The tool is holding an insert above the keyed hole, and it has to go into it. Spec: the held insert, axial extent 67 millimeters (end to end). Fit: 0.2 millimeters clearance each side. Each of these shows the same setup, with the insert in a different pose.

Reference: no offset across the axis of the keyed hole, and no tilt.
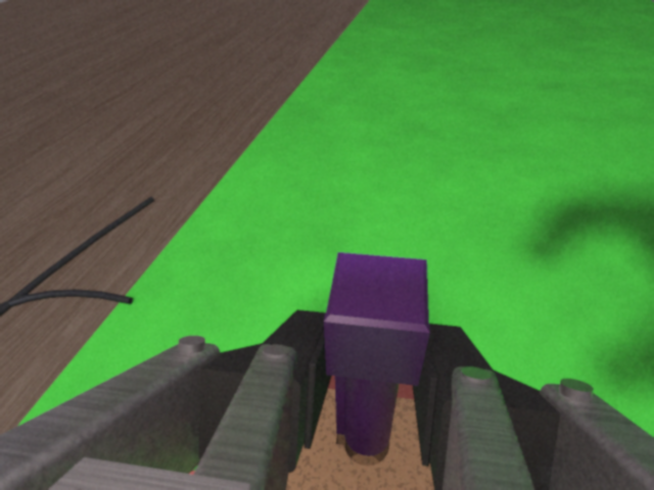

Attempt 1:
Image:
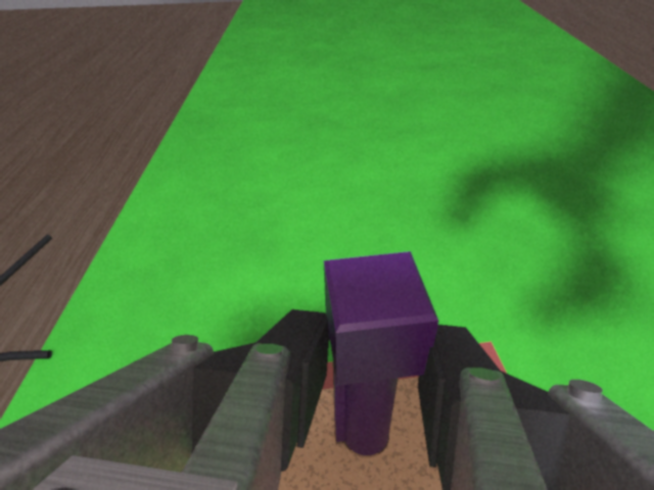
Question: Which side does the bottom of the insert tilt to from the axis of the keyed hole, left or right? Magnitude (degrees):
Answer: 0 deg
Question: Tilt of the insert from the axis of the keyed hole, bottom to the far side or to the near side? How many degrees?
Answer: 0 deg
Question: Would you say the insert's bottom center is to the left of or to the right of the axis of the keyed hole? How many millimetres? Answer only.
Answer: 0.0 mm
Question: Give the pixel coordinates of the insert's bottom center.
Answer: (365, 433)

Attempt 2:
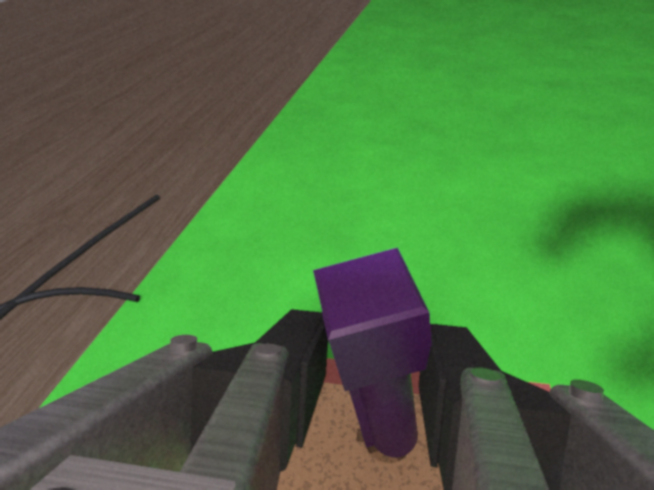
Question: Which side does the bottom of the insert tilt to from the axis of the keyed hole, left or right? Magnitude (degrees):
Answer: Right, 9 deg
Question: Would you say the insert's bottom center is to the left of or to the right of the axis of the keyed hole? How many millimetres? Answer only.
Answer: Right, 1.9 mm
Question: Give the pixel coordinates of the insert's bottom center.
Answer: (394, 434)

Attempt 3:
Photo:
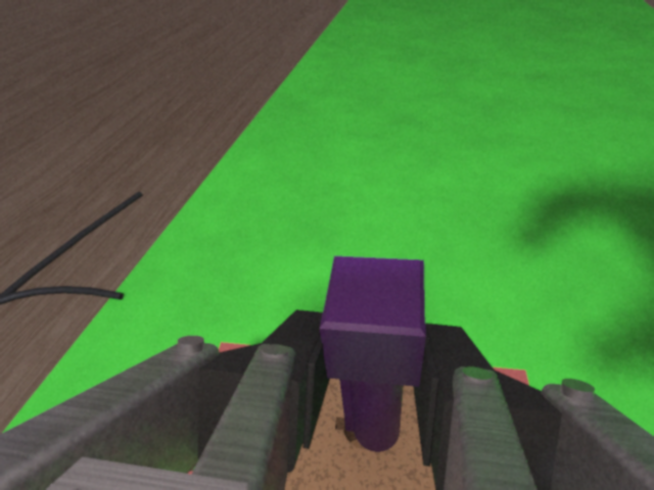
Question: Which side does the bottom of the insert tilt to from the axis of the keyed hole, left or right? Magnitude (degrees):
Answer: Right, 3 deg
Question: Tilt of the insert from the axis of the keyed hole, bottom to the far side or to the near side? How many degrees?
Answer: Far side, 2 deg
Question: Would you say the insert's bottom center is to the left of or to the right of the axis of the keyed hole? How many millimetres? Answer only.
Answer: Right, 3.6 mm
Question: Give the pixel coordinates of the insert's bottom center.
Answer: (376, 429)

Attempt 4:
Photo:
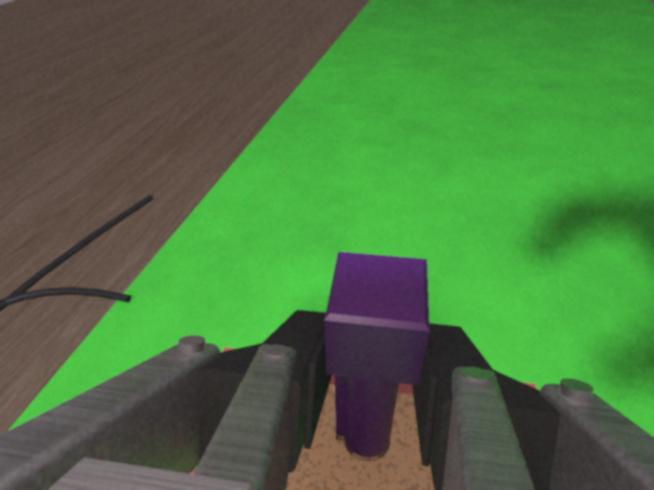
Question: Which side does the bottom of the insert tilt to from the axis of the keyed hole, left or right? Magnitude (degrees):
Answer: 0 deg
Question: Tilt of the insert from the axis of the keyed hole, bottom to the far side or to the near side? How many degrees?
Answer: 0 deg
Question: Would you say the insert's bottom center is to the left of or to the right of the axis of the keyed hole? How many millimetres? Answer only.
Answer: Left, 0.1 mm
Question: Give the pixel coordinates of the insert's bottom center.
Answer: (366, 434)

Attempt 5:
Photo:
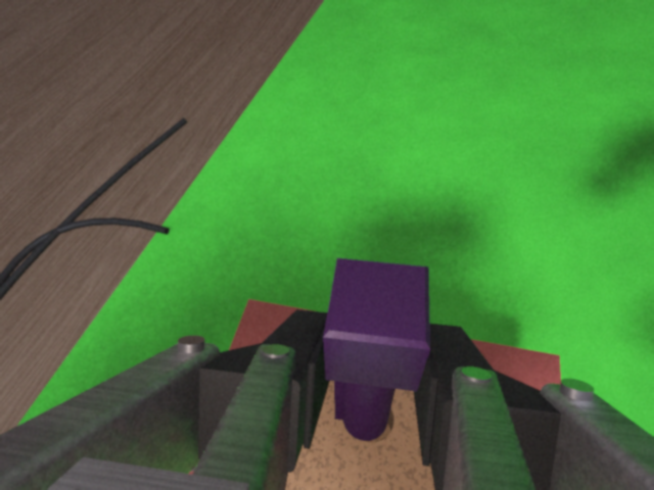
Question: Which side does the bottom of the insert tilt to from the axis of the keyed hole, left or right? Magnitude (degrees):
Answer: Left, 4 deg
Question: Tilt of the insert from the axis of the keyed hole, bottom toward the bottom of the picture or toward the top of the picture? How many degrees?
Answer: Down, 6 deg
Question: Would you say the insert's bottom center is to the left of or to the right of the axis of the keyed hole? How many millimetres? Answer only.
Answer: Left, 1.9 mm
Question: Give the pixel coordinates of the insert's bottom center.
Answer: (365, 418)

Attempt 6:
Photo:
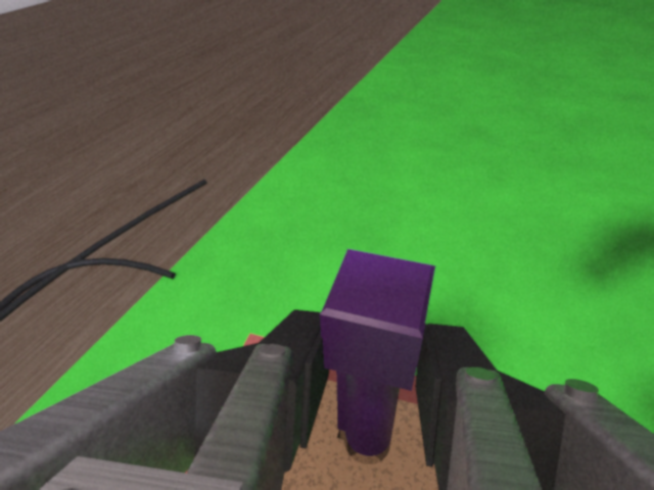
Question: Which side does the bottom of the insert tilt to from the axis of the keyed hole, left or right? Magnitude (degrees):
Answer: 0 deg
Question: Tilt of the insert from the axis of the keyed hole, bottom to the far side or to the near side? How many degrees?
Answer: 0 deg
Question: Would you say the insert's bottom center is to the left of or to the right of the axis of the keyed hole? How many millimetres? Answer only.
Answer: Right, 0.1 mm
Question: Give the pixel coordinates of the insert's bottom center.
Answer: (368, 433)

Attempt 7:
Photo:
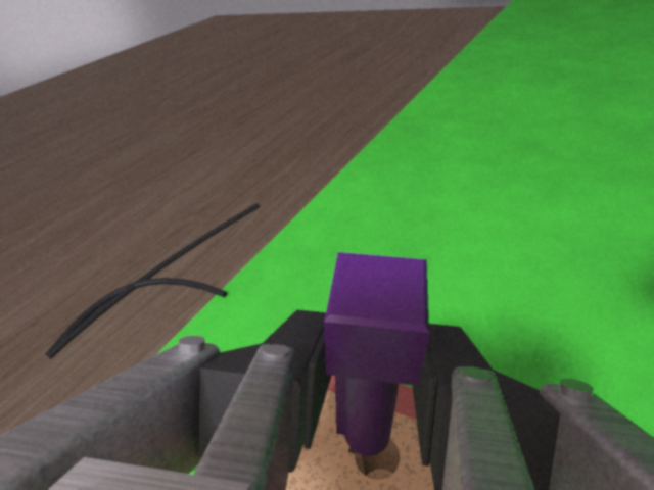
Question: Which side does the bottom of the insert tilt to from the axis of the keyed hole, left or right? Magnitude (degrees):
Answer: Left, 6 deg
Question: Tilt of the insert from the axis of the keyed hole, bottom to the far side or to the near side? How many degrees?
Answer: Far side, 3 deg
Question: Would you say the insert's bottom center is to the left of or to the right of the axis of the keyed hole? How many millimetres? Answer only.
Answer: Left, 2.2 mm
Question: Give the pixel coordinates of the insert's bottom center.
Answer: (367, 433)
